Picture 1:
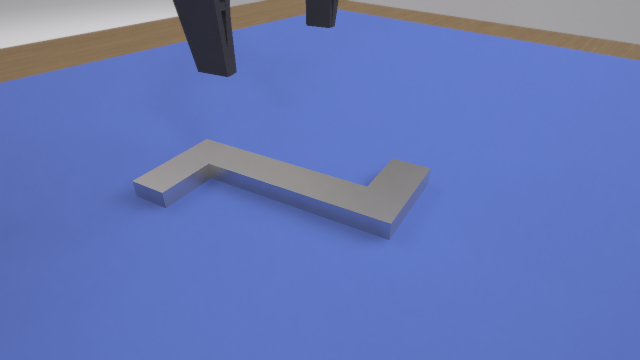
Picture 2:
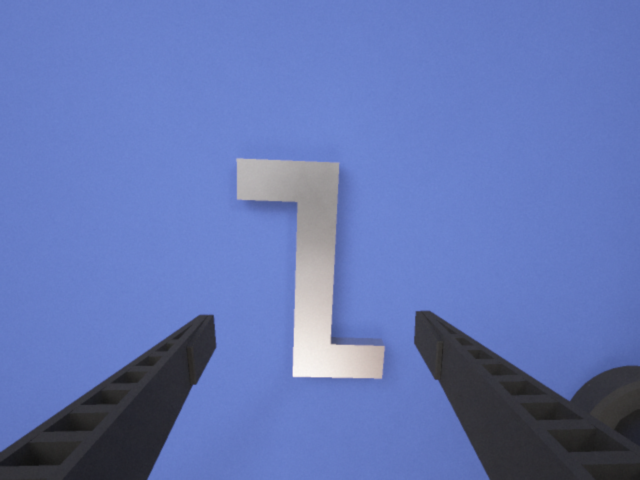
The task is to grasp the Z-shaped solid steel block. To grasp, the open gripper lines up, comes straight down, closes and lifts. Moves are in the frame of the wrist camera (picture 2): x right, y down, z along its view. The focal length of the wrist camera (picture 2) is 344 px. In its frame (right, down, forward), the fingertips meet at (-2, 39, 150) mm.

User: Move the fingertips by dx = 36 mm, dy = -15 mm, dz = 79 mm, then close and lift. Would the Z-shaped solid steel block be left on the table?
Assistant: Yes.

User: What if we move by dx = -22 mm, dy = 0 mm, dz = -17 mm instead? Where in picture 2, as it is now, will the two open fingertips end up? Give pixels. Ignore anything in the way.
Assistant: (146, 342) and (370, 337)

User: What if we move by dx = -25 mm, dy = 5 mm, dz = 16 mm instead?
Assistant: (174, 333) and (354, 330)

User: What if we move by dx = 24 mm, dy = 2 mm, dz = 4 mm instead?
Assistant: (271, 332) and (465, 328)

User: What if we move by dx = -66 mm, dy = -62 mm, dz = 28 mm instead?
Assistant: (104, 197) and (273, 195)

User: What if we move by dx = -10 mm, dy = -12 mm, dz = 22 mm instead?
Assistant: (208, 294) and (382, 291)

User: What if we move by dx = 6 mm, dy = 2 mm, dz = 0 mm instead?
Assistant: (229, 336) and (428, 332)

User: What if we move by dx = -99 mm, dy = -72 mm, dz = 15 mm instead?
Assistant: (19, 173) and (202, 170)
